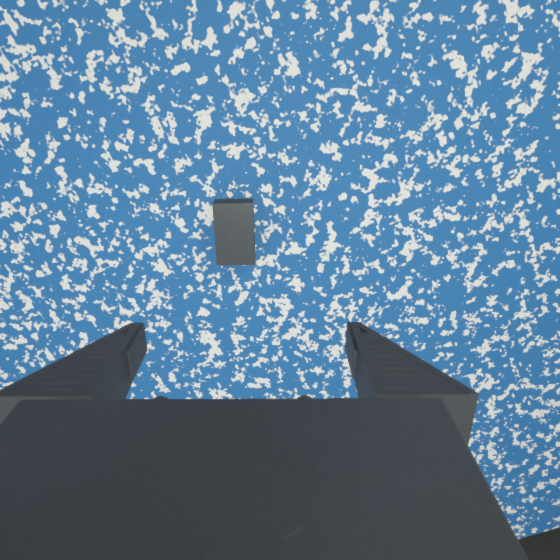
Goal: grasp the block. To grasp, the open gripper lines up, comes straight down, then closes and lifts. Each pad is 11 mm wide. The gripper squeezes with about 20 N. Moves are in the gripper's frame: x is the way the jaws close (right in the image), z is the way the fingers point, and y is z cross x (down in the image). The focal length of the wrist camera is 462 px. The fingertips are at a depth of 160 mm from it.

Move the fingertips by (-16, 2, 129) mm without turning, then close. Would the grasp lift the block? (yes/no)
yes

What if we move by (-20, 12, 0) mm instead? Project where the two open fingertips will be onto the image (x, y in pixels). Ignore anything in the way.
(93, 366) and (288, 365)

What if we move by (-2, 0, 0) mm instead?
(140, 336) and (340, 335)

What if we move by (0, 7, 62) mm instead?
(181, 283) and (326, 283)

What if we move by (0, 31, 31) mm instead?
(172, 362) and (331, 361)

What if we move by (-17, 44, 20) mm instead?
(130, 403) and (293, 402)

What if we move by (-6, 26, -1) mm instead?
(136, 400) and (325, 399)

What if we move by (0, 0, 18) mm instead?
(158, 312) and (339, 312)
